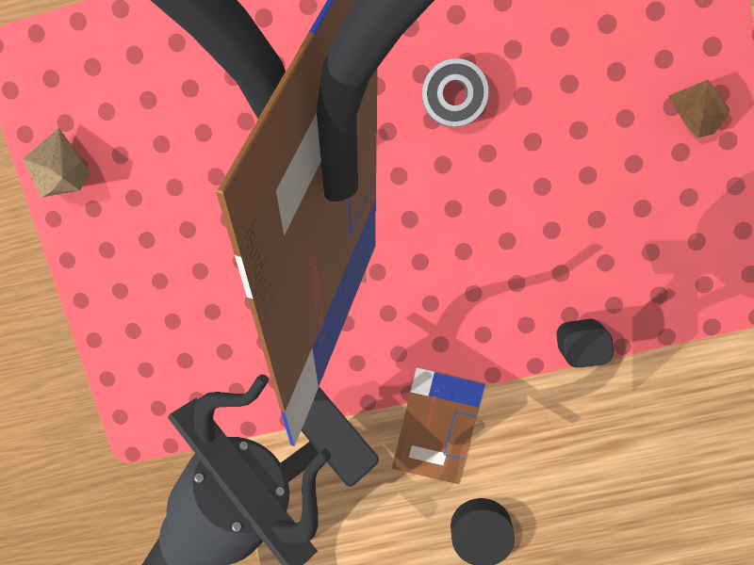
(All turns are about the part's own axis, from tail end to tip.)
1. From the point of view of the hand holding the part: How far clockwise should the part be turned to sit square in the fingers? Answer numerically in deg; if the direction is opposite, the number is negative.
-19
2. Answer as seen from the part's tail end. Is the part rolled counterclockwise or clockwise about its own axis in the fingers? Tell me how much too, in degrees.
19 deg clockwise
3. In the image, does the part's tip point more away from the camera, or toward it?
Away
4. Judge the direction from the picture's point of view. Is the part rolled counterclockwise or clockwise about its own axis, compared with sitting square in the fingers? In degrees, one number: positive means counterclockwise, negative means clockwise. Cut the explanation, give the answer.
-19
